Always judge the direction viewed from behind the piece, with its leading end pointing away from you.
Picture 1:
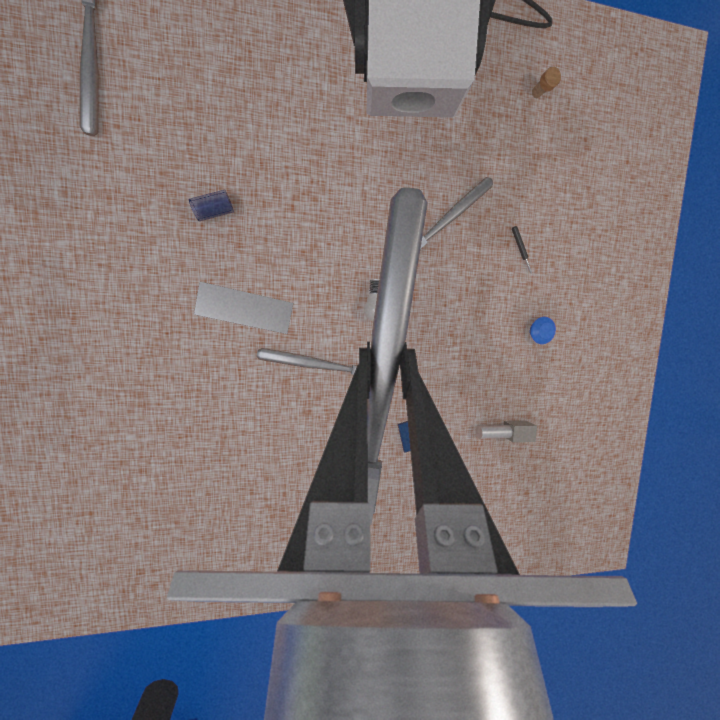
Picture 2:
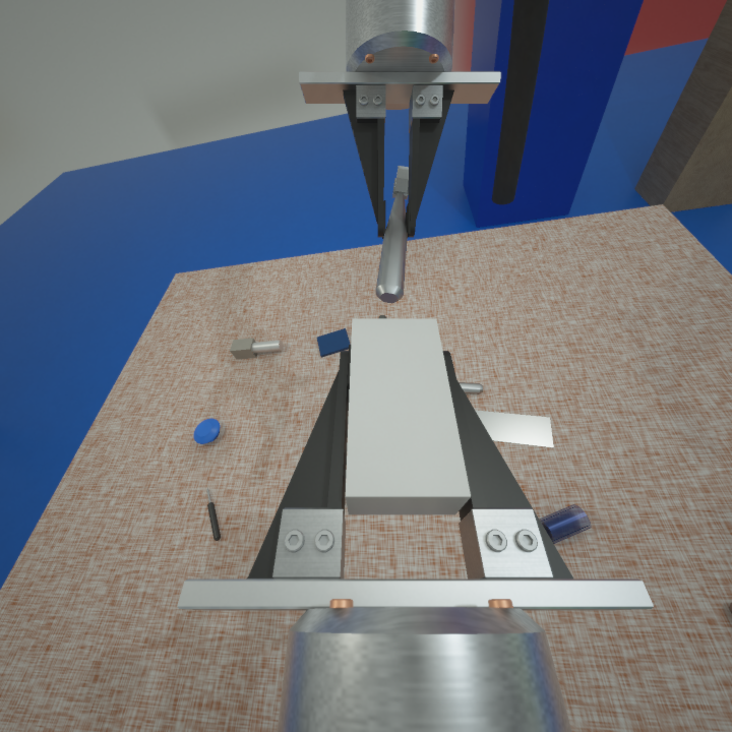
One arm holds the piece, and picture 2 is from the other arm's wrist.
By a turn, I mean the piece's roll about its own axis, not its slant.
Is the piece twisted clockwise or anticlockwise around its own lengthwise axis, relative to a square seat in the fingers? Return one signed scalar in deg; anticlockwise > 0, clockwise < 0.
6

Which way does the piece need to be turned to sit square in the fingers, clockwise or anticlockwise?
clockwise
